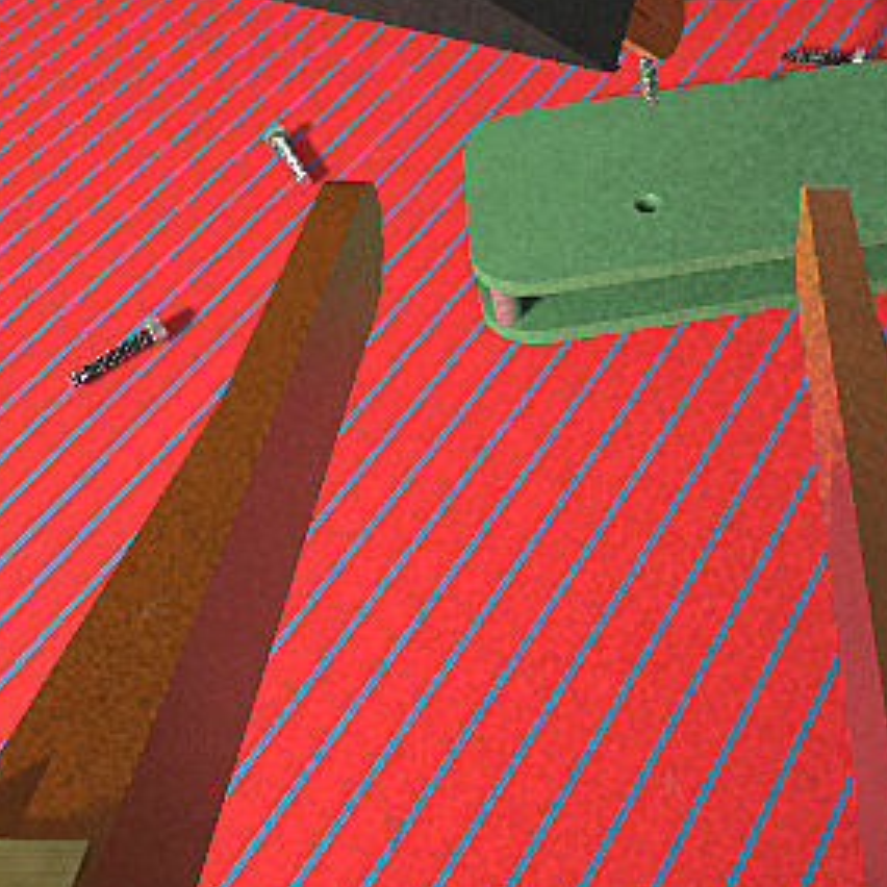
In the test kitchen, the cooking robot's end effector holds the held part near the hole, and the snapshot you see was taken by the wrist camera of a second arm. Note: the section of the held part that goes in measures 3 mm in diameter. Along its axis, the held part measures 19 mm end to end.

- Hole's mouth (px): (648, 203)
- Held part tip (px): (651, 100)
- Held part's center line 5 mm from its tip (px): (648, 77)
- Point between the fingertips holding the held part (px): (651, 26)
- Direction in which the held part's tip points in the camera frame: [0.09, 0.77, 0.63]
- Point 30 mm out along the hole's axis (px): (632, 72)
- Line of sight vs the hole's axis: 52°
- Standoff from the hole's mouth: 20 mm
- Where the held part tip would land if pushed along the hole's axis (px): (660, 186)
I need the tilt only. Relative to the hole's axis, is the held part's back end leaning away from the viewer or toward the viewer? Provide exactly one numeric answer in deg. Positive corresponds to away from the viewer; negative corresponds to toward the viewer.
1
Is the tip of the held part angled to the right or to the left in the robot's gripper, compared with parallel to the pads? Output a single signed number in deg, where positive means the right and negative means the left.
0
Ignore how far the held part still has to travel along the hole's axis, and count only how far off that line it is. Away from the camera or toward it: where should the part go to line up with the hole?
Toward it
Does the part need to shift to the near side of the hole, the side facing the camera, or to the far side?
near
